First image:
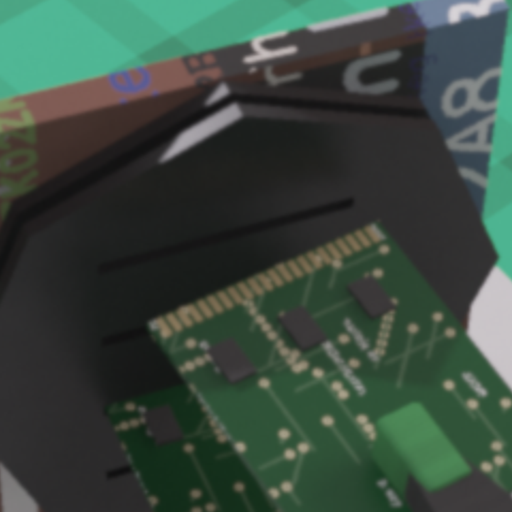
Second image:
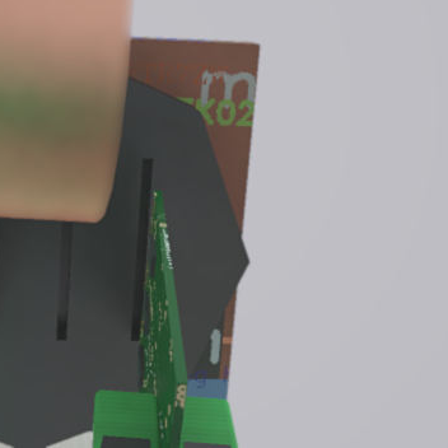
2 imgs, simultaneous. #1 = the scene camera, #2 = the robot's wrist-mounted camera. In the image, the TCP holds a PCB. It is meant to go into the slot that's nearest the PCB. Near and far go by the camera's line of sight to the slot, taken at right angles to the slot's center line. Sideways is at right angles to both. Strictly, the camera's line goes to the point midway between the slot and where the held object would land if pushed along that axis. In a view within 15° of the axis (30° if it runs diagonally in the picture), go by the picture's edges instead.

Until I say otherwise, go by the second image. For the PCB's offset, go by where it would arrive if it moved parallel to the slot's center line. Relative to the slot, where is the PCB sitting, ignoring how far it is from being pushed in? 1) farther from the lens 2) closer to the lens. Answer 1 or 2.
1

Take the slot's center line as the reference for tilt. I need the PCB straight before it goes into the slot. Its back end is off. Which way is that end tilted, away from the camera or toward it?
Away from the camera.

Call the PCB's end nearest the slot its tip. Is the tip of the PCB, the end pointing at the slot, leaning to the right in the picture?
Yes
